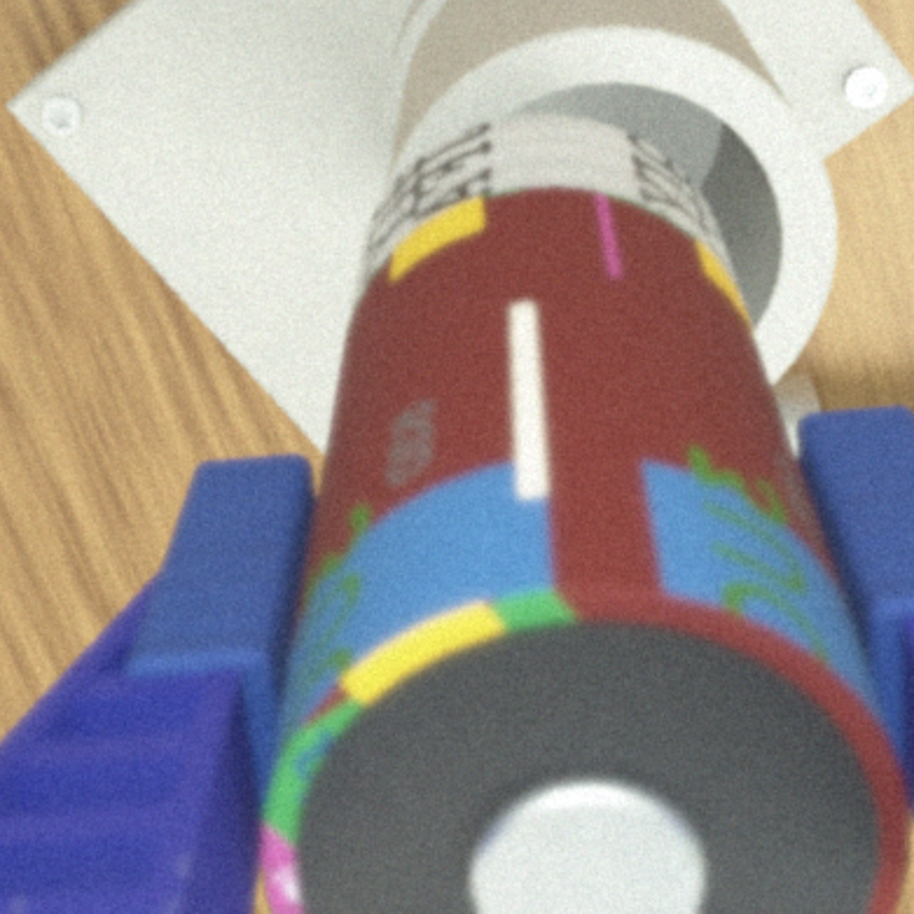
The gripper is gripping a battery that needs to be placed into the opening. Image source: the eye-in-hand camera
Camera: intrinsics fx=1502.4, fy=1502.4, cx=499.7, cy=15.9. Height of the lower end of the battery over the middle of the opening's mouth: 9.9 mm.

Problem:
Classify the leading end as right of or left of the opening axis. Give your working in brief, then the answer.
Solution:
Leading end at [541, 285], opening at [608, 249]
Gap along the axis ≈ 9.9 mm
Pushed straight in, it lands at [537, 241]
Its miss has a component of 68.9 px left
Scale that way ≈ 10.47 px/mm
Offset = 68.9 / 10.47 = 6.6 mm
=> left
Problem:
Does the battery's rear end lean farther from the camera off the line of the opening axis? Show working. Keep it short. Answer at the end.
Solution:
If it were straight, the battery would be seen about 25° from end-on
It's seen about 28° from end-on
Its rear end leans 28 - 25 = 3° farther from the camera, so its leading end points closer to the camera
=> yes
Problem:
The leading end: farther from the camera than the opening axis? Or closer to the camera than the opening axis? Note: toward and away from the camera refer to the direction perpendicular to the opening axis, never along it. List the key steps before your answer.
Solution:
Leading end at [541, 285], opening at [608, 249]
Gap along the axis ≈ 9.9 mm
Pushed straight in, it lands at [537, 241]
Its miss has a component of 17.8 px closer to the camera
Scale that way ≈ 9.72 px/mm
Offset = 17.8 / 9.72 = 1.8 mm
=> closer
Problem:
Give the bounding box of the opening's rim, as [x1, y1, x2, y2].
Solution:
[433, 82, 783, 407]
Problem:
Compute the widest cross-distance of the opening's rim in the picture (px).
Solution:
350
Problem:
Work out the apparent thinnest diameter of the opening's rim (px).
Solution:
322
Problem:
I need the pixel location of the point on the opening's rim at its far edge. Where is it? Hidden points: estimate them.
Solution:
[629, 406]
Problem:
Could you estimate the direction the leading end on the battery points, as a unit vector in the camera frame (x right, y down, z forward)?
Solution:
[-0.01, -0.31, 0.95]
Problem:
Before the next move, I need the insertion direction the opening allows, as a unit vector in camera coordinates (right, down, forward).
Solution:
[-0.01, -0.25, 0.97]
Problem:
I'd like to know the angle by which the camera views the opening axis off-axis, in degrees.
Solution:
24
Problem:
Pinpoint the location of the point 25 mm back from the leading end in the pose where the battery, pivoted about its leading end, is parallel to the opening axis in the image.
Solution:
[553, 430]
